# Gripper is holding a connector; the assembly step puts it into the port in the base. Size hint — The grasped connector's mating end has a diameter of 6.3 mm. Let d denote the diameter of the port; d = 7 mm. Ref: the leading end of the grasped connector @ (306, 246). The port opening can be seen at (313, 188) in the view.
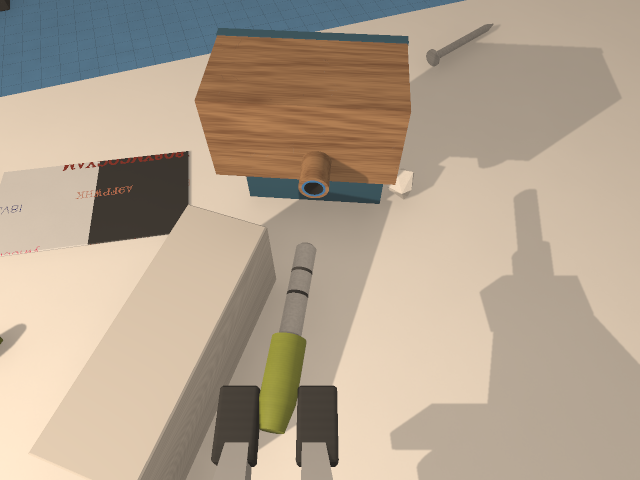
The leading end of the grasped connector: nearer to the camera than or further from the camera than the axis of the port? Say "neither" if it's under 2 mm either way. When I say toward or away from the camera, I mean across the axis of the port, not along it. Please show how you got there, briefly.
Leading end at (306, 246), port at (313, 188)
Gap along the axis ≈ 28.4 mm
Pushed straight in, it lands at (314, 176)
Its miss has a component of 11.9 px nearer to the camera
Scale that way ≈ 1.86 px/mm
Offset = 11.9 / 1.86 = 6.4 mm
=> Nearer
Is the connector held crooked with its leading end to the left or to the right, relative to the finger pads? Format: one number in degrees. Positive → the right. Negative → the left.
8
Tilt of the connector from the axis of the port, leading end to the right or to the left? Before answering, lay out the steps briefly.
Leading end at (306, 246)
50 mm back along its center line: (274, 415)
If it were straight, that would be at (288, 416)
The difference has a component of 13.2 px to the left
At about 4.02 px/mm, that's 13.2 / 4.02 = 3.3 mm
Its rear end leans asin(3.3 / 50) = 4° that way, so its leading end points to the right
=> Right
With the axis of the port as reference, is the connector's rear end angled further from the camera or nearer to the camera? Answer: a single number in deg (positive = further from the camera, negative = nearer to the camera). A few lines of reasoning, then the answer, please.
Leading end at (306, 246)
50 mm back along its center line: (274, 415)
If it were straight, that would be at (288, 416)
The difference has a component of 1.1 px further from the camera
At about 0.83 px/mm, that's 1.1 / 0.83 = 1.3 mm
Its rear end leans asin(1.3 / 50) = 1° that way, so its leading end points nearer to the camera
=> 1
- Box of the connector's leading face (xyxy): [299, 242, 313, 249]
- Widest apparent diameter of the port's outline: 19 px
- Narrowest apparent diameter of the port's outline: 12 px
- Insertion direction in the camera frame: [0.08, -0.83, 0.55]
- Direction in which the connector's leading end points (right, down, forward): [0.14, -0.84, 0.52]
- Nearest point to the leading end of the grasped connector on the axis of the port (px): (306, 256)
